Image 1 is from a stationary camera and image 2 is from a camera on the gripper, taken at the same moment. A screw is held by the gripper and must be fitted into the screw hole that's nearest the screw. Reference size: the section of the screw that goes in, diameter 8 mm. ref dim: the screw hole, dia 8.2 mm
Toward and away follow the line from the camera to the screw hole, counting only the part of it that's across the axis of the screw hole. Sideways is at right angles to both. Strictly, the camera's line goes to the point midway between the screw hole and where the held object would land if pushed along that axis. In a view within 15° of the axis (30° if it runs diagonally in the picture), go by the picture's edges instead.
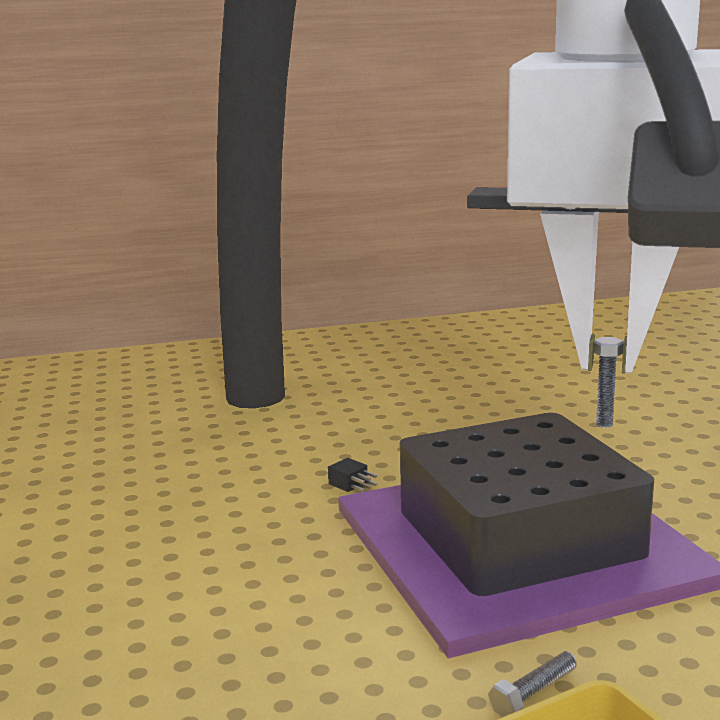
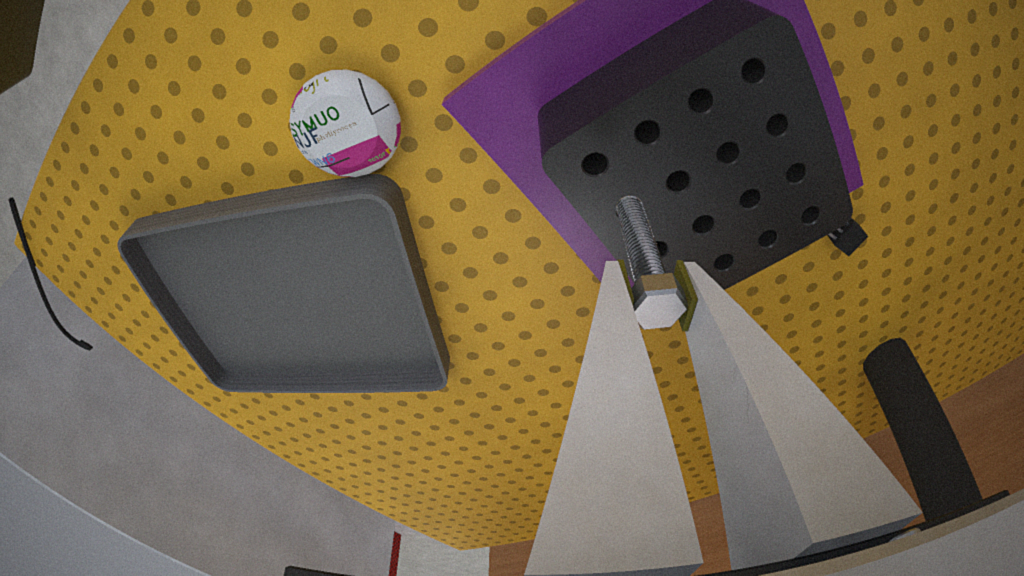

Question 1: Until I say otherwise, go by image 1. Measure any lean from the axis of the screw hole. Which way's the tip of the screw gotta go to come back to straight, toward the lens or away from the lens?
Away
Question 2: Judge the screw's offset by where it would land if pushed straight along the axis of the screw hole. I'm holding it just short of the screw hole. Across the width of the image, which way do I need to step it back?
To the right.
